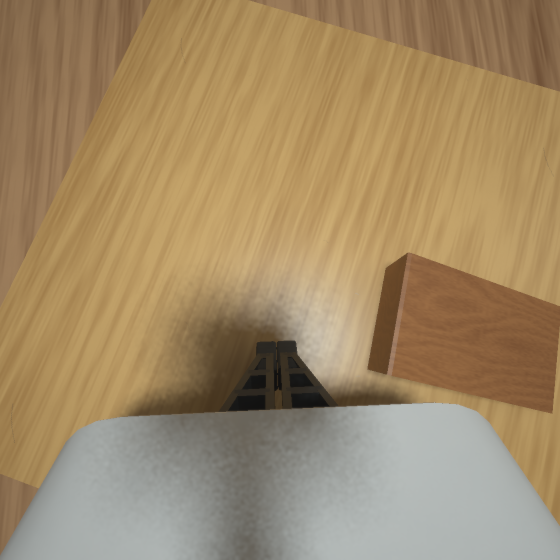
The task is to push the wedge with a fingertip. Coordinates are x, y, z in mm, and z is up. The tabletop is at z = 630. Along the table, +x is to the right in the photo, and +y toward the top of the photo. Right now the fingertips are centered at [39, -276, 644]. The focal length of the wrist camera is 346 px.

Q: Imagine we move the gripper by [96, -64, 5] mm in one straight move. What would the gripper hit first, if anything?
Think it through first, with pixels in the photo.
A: Path of the gripper's tip: [276, 351] to [491, 499]
Height above the table: 14 mm to 19 mm
Nothing is in the way.
Answer: Nothing

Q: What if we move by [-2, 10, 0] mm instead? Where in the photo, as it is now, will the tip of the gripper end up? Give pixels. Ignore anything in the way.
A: [273, 330]
